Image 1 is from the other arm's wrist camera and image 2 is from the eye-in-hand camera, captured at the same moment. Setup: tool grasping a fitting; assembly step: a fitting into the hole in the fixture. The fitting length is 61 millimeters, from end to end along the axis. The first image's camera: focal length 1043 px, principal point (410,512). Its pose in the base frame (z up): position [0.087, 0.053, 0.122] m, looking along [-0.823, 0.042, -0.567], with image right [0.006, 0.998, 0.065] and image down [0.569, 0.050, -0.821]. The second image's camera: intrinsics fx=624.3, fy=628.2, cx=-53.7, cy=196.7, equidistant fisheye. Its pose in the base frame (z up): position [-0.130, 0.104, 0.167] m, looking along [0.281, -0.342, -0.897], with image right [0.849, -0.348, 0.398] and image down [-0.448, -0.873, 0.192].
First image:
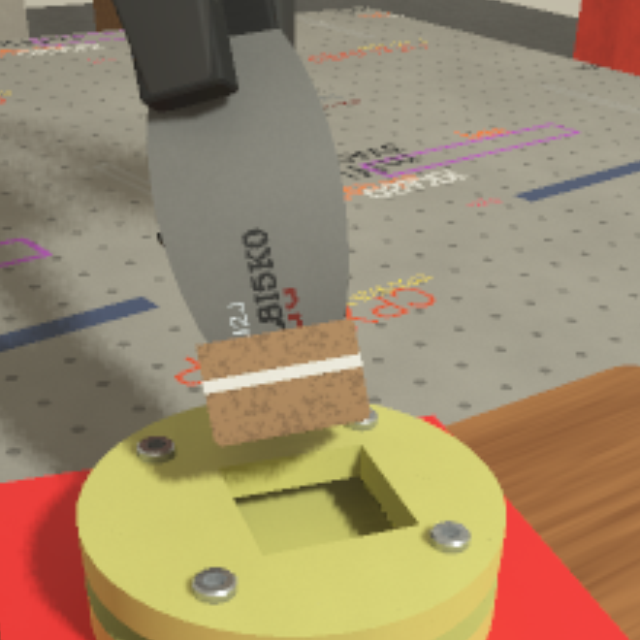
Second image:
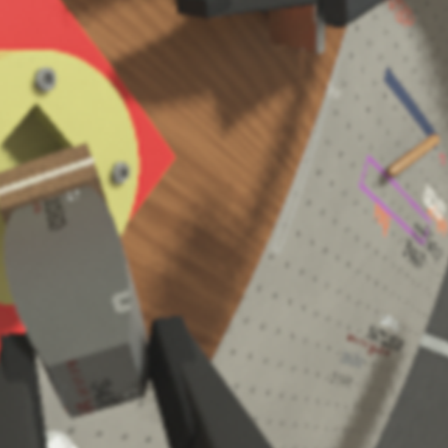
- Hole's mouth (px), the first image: (316,495)
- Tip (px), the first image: (297,432)
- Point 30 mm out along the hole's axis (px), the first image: (318,331)
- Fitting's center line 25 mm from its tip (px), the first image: (268,280)
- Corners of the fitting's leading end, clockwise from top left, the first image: (220,446), (367,420), (365,420), (235,444)
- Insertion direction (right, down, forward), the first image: [-0.06, 0.82, 0.57]
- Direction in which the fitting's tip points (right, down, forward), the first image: [0.18, 0.98, 0.09]
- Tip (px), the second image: (53,193)
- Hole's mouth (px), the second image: (35,171)
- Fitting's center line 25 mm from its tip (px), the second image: (69,257)
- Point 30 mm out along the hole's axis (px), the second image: (102,192)
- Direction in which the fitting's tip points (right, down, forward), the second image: [-0.01, -0.58, 0.82]
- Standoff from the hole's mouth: 10.7 mm
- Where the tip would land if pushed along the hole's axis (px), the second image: (32,185)
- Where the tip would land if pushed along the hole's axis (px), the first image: (297,487)

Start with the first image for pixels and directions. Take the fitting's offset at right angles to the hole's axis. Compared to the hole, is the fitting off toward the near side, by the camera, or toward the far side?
Toward the far side, 2.4 mm.

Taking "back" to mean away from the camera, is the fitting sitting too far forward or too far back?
too far back

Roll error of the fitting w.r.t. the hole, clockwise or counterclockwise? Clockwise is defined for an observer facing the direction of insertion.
Clockwise

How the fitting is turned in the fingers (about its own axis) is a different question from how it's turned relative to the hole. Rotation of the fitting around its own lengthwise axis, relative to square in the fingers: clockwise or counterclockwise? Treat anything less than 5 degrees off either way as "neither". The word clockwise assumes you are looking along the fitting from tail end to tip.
Counterclockwise

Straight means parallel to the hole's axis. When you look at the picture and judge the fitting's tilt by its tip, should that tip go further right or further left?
The tip should go further left.

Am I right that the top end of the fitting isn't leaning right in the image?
Yes

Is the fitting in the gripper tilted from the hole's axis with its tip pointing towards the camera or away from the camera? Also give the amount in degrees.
30.4 degrees towards

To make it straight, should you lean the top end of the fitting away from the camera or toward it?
toward
